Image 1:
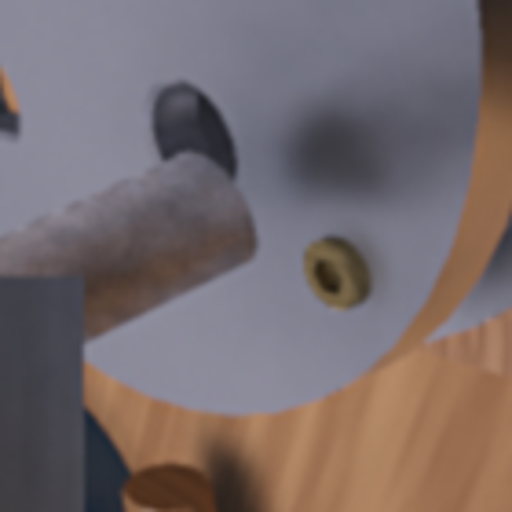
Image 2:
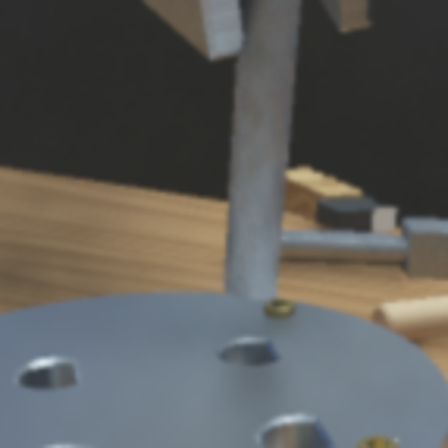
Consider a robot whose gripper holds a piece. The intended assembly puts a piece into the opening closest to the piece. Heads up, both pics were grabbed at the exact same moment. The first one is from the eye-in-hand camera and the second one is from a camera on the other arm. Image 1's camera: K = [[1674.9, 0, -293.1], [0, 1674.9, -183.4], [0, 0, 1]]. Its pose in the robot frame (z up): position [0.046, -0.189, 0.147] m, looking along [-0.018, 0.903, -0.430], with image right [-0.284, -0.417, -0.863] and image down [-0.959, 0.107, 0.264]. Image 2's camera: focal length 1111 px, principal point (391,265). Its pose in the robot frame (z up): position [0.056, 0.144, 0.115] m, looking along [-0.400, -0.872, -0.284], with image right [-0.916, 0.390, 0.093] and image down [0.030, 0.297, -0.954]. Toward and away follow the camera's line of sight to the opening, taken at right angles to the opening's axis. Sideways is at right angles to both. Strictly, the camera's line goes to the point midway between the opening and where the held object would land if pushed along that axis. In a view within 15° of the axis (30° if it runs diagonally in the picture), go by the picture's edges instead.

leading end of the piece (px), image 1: (210,213)
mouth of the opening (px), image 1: (188,143)
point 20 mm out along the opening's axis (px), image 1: (37,197)
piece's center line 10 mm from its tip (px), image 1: (130,251)
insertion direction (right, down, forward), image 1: [0.88, -0.19, 0.44]
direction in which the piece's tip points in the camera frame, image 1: [0.88, -0.27, 0.40]
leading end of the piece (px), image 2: (254,288)
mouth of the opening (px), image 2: (252,351)
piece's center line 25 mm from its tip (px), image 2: (263,165)
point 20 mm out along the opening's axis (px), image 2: (250,250)
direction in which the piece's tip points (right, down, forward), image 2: [-0.11, 0.94, 0.32]
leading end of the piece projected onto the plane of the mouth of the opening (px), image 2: (255,328)
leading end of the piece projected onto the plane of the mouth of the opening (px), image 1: (274,188)
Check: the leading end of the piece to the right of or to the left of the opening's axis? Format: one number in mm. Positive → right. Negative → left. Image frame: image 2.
0.6
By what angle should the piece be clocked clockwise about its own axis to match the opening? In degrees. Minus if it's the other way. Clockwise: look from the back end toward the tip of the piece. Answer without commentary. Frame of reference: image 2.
-2
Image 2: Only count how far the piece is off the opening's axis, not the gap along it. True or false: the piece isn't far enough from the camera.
False
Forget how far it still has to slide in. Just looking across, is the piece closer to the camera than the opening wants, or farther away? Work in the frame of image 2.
farther away
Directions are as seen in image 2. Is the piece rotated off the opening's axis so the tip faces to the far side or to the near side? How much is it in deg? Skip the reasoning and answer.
1 deg to the far side
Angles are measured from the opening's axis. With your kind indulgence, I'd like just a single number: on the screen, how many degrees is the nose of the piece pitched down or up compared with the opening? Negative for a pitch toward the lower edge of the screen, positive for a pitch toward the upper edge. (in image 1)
+4°
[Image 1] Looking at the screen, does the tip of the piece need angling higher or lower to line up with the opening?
Lower
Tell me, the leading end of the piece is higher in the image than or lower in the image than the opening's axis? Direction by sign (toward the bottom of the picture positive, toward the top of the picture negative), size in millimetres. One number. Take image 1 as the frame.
7.1
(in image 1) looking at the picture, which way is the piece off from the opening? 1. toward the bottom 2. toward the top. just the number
1
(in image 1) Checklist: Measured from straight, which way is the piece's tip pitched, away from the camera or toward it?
The tip is pitched 4° toward the camera.
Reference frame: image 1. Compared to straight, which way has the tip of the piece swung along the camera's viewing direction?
Toward the camera
